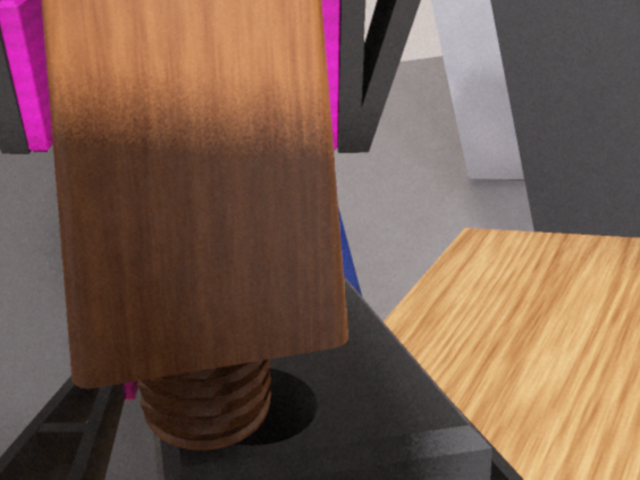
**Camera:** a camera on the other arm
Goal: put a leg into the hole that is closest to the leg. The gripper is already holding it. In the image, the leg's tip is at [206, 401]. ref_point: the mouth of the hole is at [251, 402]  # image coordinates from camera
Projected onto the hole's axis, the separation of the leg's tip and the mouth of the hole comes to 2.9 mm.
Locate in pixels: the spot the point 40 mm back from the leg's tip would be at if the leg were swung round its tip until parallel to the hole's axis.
[193, 71]
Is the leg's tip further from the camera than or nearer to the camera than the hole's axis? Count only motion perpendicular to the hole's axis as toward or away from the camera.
nearer
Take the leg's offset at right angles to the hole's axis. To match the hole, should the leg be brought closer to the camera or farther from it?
Farther
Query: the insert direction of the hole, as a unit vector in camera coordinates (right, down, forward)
[0.03, 0.98, 0.21]
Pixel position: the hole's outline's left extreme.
[186, 404]
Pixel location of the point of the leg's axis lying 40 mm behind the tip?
[181, 83]
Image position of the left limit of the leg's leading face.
[147, 405]
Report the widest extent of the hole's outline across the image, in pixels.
131 px
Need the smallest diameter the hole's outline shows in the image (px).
78 px
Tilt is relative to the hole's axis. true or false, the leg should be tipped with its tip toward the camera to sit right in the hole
true
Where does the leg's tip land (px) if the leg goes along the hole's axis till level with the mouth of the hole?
[207, 423]
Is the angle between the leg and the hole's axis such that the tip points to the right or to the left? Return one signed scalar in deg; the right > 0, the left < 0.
+1
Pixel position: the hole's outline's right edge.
[316, 399]
